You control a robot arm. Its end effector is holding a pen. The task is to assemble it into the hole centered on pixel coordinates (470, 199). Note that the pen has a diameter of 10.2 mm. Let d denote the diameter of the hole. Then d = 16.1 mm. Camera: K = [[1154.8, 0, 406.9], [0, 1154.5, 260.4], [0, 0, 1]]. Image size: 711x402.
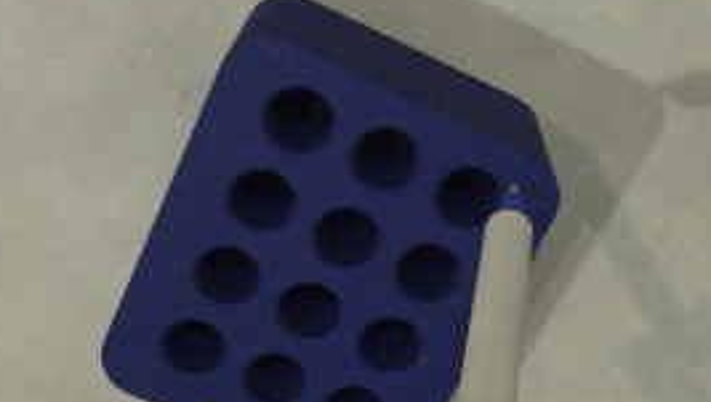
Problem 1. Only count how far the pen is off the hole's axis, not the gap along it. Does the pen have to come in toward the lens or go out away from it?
out
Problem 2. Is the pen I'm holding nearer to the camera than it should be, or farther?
It's nearer than it should be.
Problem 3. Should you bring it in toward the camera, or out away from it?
Out away from it
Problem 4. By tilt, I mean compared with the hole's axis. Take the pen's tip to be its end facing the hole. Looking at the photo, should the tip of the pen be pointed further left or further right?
It should be pointed further left.
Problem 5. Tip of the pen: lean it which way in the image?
Left
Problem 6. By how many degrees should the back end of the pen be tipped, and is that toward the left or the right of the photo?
9°, toward the right.
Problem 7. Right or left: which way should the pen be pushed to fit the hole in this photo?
It should be pushed to the left.
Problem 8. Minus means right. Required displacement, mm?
11 mm
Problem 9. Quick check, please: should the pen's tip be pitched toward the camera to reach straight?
No
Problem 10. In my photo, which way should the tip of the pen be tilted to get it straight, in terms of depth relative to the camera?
Away from the camera
